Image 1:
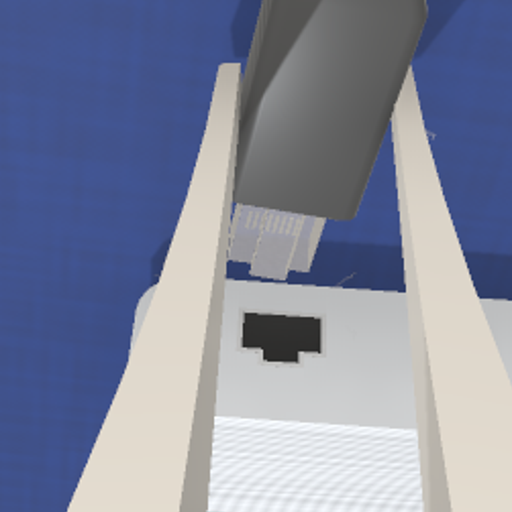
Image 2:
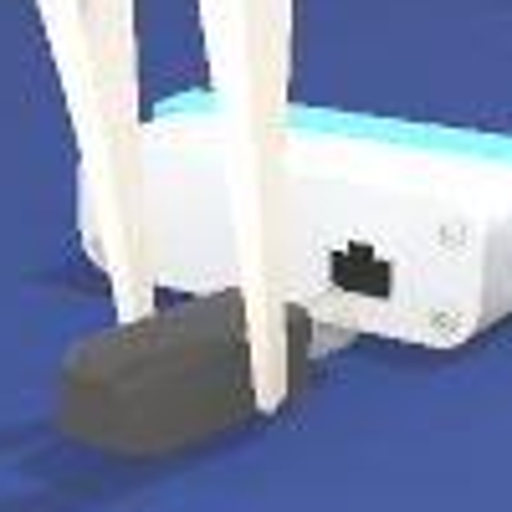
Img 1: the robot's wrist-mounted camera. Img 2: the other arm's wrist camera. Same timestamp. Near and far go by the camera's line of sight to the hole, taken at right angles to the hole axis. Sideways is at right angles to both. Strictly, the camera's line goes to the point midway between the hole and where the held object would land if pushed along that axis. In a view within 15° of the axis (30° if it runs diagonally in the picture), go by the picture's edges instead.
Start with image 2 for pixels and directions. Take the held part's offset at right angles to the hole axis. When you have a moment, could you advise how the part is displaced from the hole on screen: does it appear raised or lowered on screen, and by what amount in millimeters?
Lowered, 3.2 mm
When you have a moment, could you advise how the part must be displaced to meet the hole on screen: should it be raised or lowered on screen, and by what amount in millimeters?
Raised, 3.2 mm
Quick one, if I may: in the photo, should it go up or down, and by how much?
Up, 3.2 mm
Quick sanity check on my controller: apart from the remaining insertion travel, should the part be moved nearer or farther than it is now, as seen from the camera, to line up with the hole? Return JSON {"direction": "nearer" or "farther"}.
{"direction": "farther"}
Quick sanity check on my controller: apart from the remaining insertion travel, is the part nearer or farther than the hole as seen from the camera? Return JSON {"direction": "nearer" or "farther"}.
{"direction": "nearer"}
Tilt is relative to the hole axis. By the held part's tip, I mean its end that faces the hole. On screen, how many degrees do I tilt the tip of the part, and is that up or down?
5°, up
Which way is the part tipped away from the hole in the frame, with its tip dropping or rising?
dropping
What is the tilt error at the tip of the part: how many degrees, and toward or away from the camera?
6° toward the camera
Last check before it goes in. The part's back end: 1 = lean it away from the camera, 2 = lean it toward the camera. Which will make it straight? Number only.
2
